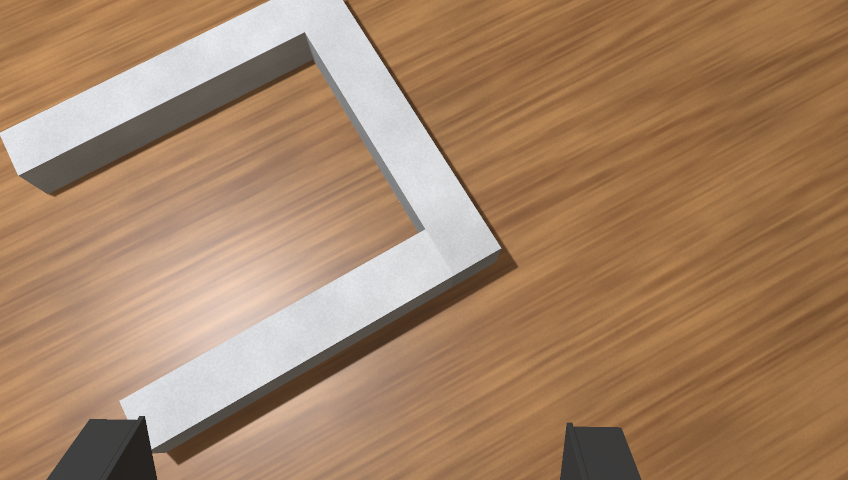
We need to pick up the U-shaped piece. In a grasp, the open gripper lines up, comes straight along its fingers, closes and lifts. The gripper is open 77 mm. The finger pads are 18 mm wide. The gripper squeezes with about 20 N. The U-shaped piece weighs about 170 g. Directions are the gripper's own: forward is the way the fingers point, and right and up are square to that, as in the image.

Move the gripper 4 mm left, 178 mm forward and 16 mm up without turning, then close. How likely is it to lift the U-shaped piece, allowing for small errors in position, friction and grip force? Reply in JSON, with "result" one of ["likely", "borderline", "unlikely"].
{"result": "borderline"}
